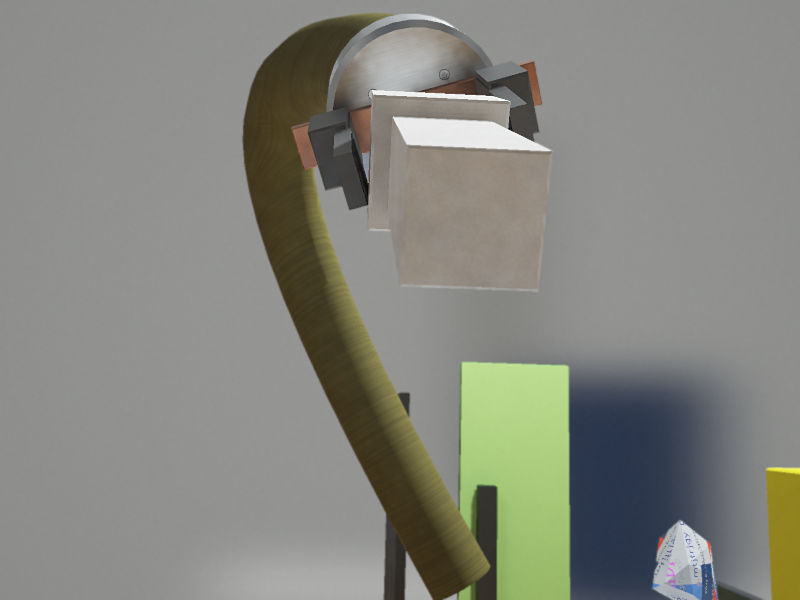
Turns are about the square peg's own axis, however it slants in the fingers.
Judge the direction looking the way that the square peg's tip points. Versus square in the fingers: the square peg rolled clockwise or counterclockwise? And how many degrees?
17.9° counterclockwise
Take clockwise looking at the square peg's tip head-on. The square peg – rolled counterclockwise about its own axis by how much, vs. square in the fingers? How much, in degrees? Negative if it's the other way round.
-17.9
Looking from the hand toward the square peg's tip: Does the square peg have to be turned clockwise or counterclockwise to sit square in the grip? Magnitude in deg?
17.9° clockwise
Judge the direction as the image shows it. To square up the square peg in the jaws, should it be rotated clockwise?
no
